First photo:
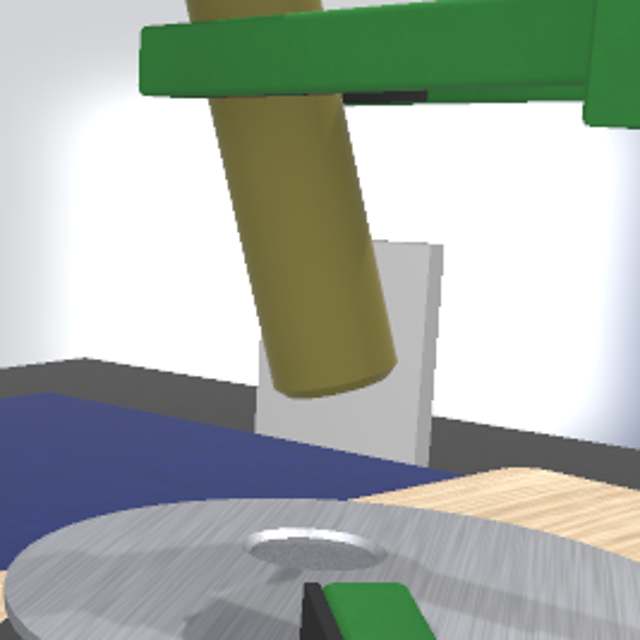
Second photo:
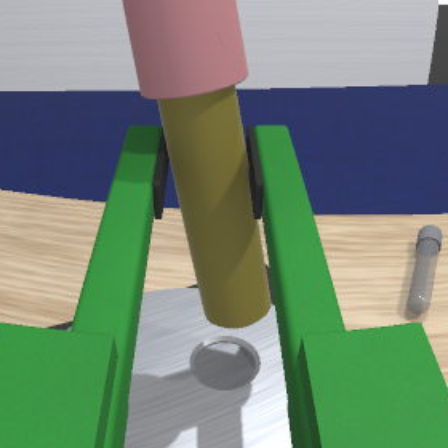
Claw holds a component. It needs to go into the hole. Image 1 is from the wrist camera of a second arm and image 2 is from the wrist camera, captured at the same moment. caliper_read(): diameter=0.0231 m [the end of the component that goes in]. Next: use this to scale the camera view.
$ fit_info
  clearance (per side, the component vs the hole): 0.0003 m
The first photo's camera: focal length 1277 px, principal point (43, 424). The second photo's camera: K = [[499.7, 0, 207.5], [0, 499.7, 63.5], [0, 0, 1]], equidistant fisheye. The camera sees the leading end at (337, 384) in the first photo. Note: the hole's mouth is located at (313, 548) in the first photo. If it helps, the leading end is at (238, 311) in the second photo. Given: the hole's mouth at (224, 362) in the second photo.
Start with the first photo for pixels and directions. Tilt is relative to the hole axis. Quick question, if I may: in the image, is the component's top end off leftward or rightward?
It is off 15° leftward.
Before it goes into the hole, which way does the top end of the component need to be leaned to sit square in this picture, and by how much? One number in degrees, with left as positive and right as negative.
-15°
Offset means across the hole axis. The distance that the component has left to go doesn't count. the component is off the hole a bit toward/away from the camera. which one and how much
away, 3.2 mm
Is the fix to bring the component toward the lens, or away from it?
Toward the lens, 3.2 mm.
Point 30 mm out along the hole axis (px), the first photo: (323, 392)
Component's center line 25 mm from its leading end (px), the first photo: (308, 253)
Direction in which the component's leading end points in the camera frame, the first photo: [0.25, 0.96, 0.16]
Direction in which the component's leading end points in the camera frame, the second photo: [0.18, 0.97, 0.15]
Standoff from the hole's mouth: 31.2 mm
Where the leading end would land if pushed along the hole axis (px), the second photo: (235, 362)
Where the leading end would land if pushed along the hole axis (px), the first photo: (327, 544)
